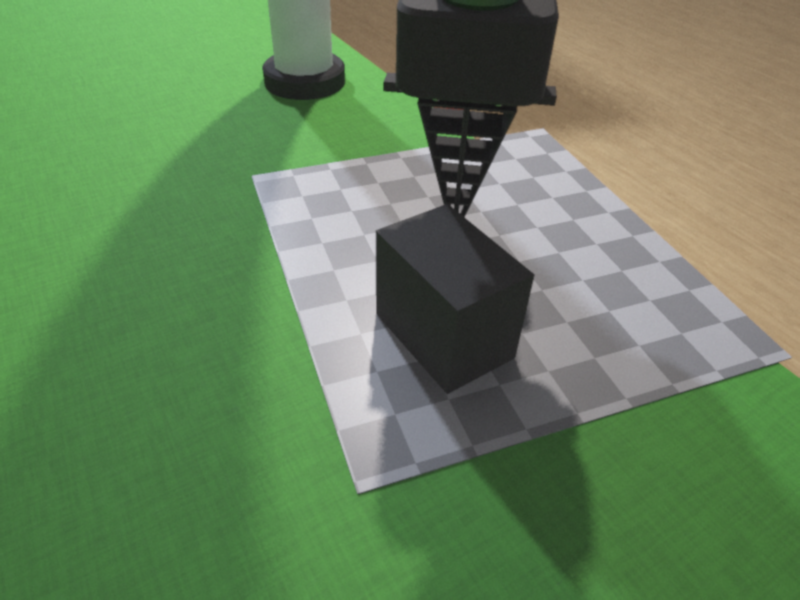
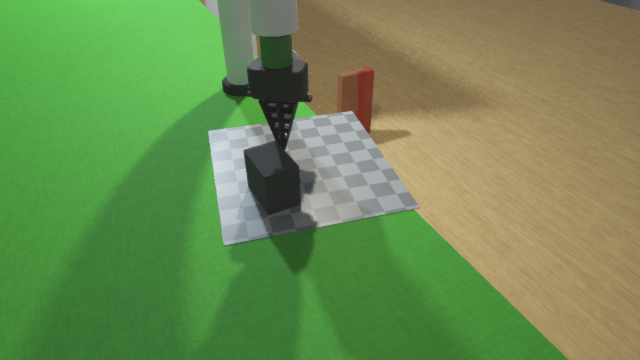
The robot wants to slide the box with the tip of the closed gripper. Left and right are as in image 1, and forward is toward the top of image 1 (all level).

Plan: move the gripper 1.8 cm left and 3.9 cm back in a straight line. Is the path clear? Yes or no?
No
